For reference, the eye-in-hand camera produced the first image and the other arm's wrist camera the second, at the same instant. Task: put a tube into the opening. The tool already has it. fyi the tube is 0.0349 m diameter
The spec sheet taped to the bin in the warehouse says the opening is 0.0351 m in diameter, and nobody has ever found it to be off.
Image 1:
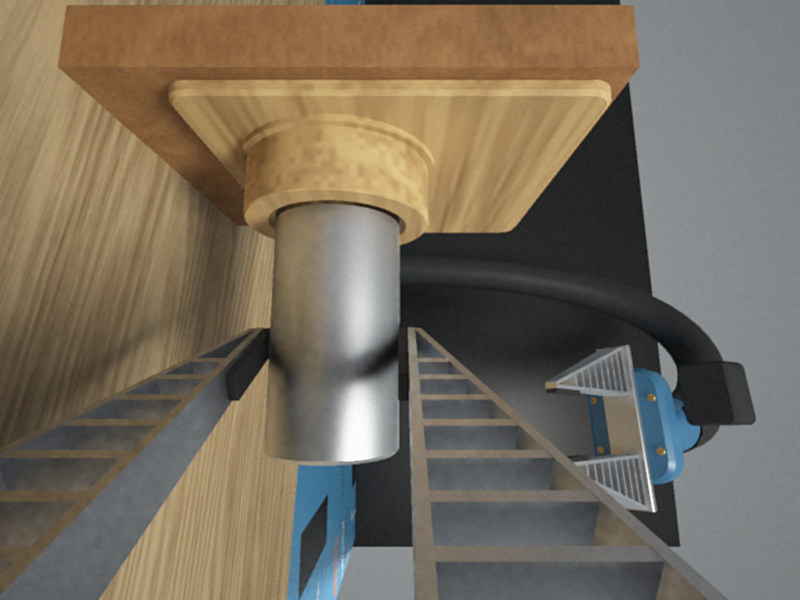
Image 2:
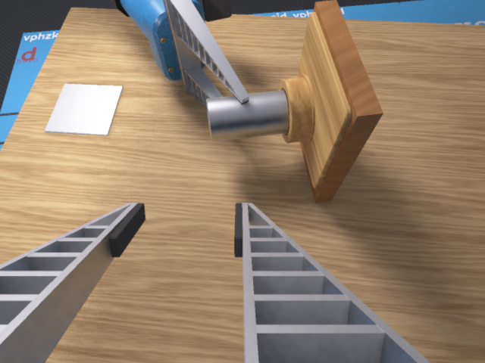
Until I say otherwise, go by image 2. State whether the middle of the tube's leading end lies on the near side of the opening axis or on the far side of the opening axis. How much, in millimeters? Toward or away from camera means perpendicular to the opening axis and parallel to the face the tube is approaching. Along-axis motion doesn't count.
0 mm
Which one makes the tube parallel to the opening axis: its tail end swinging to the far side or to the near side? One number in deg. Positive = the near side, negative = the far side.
0
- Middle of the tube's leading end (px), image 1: [338, 227]
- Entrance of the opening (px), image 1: [338, 226]
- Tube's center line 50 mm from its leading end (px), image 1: [334, 405]
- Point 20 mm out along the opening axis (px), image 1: [336, 295]
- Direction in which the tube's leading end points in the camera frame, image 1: [0.00, -0.99, 0.16]
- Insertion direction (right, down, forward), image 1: [0.00, -0.99, 0.16]
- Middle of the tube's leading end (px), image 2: [284, 112]
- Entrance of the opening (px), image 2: [284, 111]
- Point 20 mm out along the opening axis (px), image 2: [260, 114]
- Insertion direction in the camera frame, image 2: [0.99, -0.12, 0.05]
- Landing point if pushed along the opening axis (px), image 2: [284, 112]
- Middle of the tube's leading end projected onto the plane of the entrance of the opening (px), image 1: [338, 226]
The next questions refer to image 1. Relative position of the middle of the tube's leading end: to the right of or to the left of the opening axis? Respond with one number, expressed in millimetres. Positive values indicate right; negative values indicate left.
0
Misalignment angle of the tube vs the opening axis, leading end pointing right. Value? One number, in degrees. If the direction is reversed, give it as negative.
0
